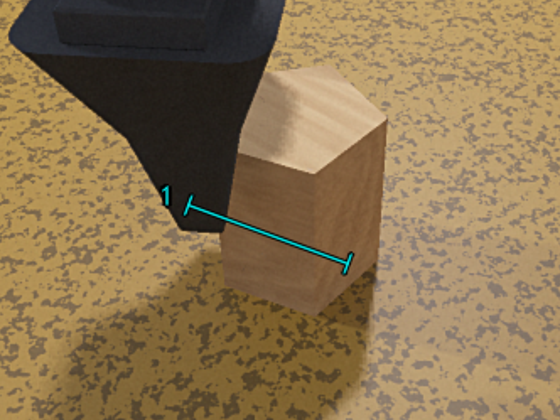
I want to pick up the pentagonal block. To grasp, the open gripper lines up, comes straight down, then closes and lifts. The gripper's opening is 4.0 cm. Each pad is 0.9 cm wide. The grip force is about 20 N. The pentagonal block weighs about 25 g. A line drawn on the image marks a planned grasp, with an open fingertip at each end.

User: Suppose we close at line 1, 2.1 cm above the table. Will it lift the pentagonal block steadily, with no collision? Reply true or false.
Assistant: true
